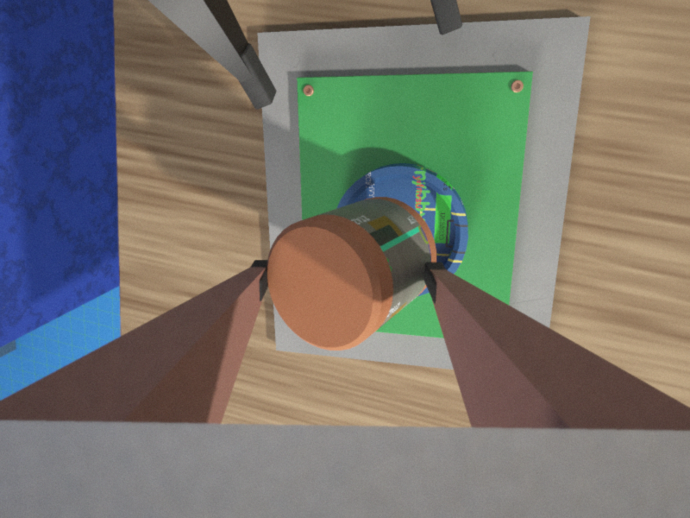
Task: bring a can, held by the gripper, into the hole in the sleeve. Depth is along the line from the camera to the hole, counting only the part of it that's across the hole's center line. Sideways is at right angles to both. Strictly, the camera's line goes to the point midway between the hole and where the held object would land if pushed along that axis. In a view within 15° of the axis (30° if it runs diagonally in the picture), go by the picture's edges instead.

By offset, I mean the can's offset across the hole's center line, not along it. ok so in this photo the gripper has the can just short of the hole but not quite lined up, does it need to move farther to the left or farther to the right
farther to the right

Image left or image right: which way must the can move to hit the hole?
Image right

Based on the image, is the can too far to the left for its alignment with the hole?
Yes

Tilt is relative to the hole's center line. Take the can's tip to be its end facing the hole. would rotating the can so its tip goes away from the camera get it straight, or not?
yes

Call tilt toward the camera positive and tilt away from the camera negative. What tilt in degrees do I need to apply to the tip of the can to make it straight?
-8°

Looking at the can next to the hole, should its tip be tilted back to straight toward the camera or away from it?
Its tip should be tilted back away from the camera.

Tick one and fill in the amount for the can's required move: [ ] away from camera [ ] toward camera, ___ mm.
Toward camera, 4.9 mm

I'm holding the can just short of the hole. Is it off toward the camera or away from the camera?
It's off away from the camera.

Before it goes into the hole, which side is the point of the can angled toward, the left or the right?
It's angled toward the right.

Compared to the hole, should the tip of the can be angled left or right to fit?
Left.
